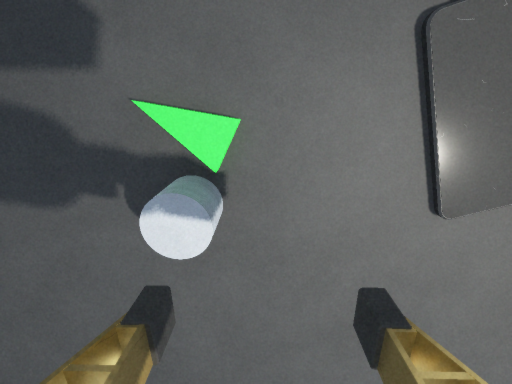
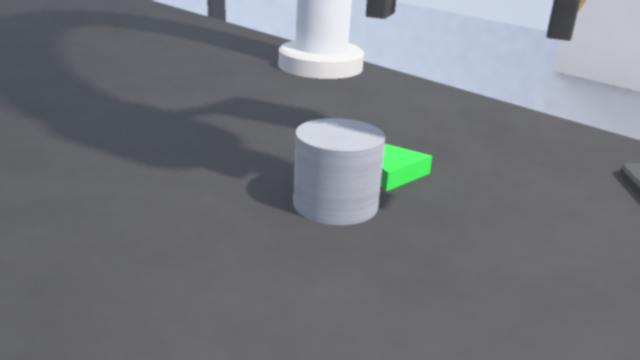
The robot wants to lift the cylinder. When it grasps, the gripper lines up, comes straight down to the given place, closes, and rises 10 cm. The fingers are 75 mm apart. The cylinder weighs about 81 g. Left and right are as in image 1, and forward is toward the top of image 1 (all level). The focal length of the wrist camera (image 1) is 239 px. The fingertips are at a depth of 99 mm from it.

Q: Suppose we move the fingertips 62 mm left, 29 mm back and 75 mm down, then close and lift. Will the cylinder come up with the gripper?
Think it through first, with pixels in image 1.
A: Open fingertips: [132, 257] and [230, 258]
Their height above the table: 38 mm
Way in: clear.
The fingers overlap it by 7 mm from their tips.
They meet a corner or a slope.
That's too steep for friction to hold.
Answer: No
